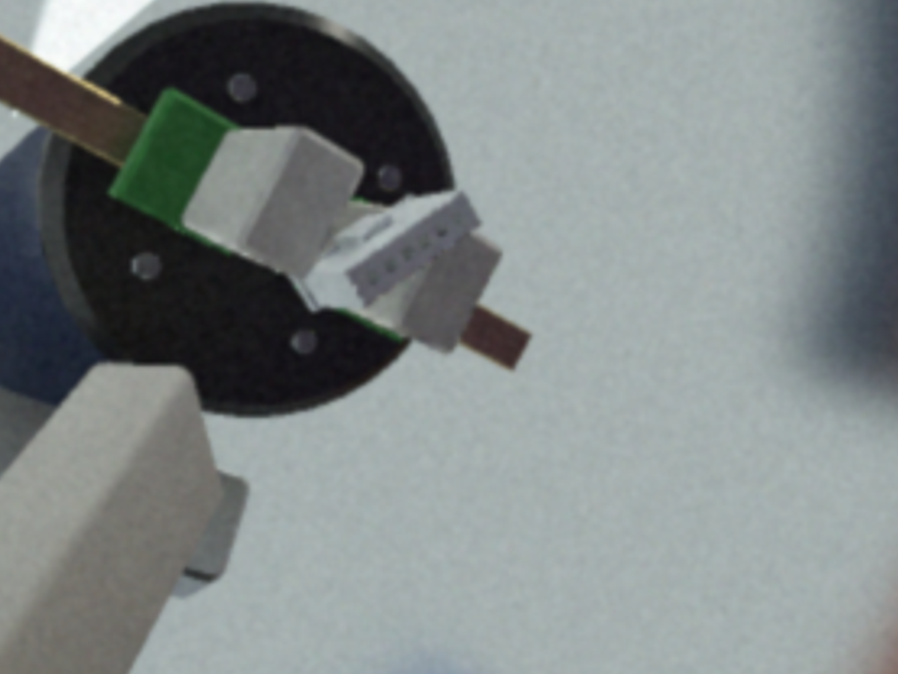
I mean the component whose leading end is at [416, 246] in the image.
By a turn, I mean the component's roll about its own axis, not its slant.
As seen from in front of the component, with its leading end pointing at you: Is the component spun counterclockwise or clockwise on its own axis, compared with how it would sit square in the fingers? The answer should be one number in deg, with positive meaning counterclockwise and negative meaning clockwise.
-30.4

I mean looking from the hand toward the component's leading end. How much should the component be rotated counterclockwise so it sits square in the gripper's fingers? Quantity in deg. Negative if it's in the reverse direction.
-30.4

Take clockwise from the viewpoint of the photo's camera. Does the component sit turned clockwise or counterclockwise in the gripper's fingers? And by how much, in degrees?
30.4° clockwise
